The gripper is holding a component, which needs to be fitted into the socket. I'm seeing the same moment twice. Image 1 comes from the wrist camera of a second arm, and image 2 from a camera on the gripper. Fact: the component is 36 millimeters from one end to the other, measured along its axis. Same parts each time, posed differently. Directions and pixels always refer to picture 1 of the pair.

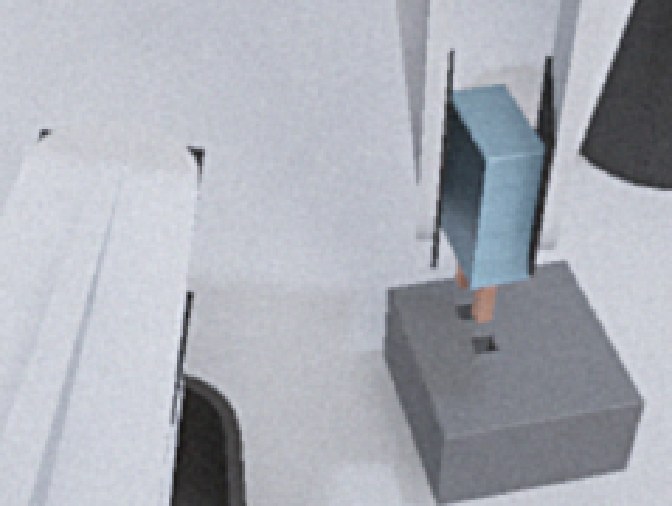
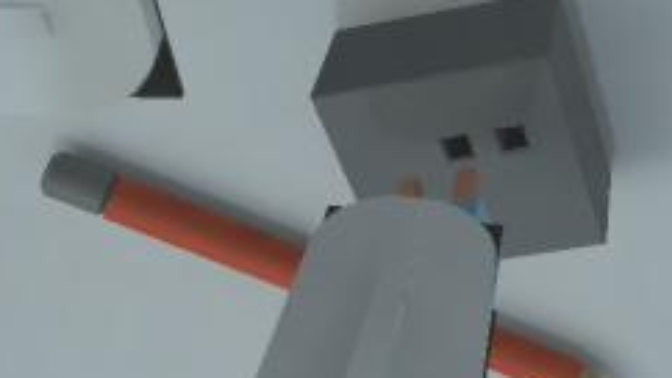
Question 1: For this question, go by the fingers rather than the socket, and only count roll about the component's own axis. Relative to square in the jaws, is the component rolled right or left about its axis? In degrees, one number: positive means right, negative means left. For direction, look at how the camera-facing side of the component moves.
21
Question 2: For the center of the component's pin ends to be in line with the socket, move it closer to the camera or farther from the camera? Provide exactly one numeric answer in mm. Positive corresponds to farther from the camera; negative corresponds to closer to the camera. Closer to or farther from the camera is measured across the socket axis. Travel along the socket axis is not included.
5
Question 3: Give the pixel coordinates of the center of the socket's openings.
(476, 325)
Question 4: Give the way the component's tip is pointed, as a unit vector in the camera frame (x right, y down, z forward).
[-0.01, 0.75, 0.66]

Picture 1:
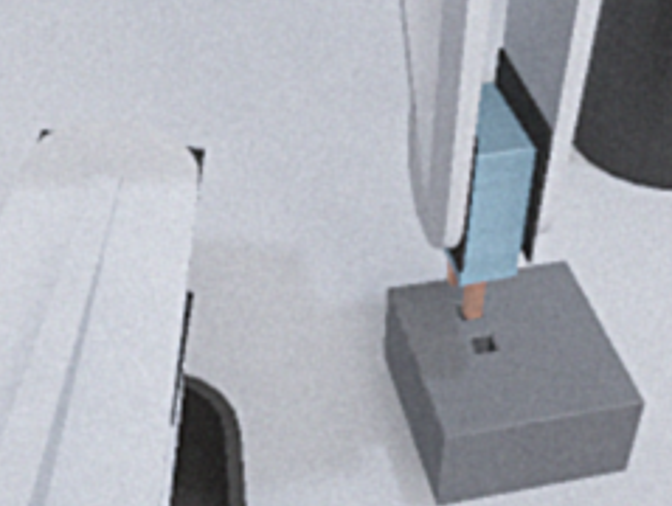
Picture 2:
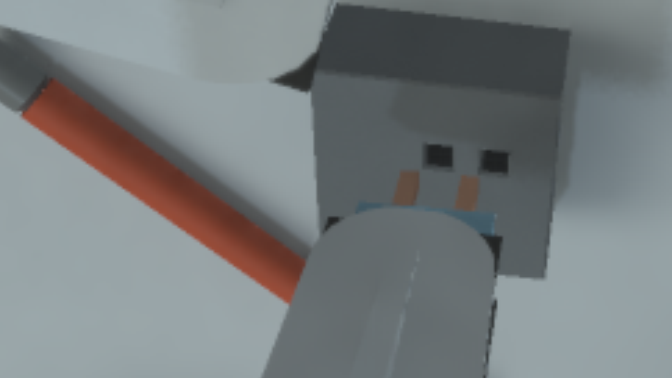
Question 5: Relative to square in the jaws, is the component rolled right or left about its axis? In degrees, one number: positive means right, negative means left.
2
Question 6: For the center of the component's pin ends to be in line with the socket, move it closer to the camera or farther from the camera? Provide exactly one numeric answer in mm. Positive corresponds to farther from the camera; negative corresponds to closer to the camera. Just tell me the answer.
4
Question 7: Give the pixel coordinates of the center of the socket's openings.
(476, 325)
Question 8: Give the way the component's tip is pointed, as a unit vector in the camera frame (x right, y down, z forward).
[0.00, 0.75, 0.66]

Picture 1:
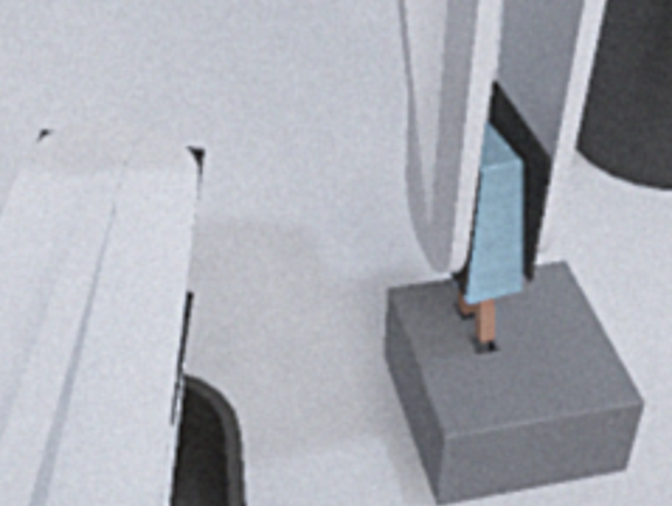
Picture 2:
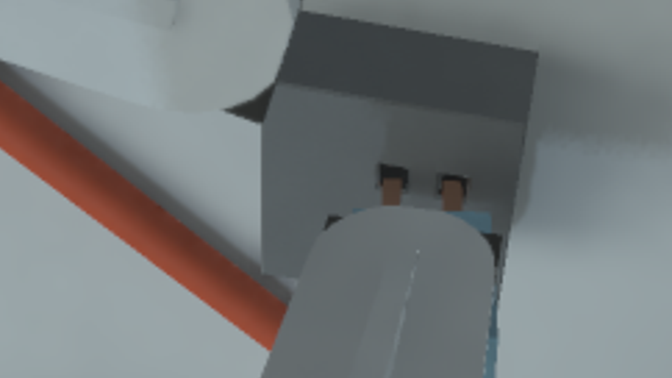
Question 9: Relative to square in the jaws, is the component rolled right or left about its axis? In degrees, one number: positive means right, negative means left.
0
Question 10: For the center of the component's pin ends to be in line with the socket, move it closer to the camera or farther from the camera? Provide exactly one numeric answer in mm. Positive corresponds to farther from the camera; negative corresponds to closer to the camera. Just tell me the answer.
0
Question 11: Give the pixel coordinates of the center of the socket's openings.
(476, 325)
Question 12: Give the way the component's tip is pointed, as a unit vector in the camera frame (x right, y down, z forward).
[0.09, 0.83, 0.56]

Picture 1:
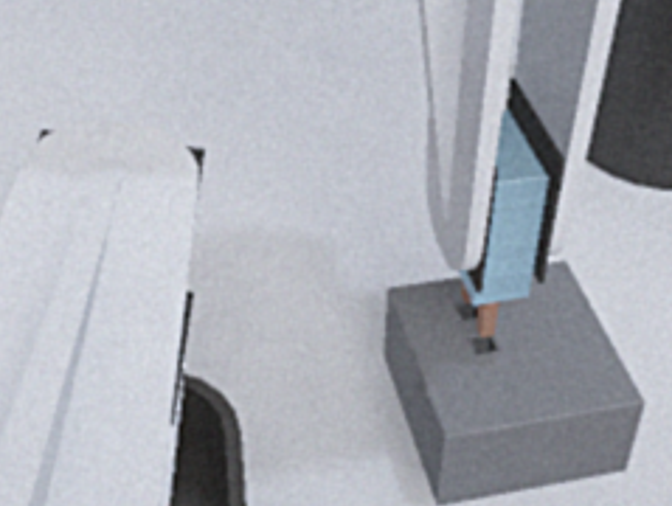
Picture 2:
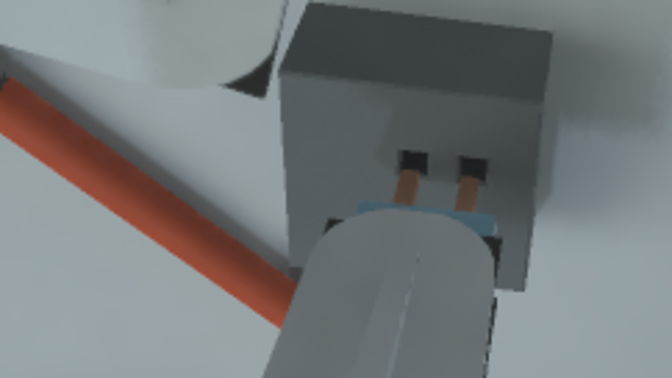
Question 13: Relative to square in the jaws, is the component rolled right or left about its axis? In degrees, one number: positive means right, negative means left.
0
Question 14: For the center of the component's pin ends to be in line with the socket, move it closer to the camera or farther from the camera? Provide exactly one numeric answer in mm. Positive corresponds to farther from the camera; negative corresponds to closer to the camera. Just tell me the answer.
0
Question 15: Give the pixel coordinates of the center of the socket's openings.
(476, 325)
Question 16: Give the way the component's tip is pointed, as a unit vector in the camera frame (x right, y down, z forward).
[0.00, 0.75, 0.66]
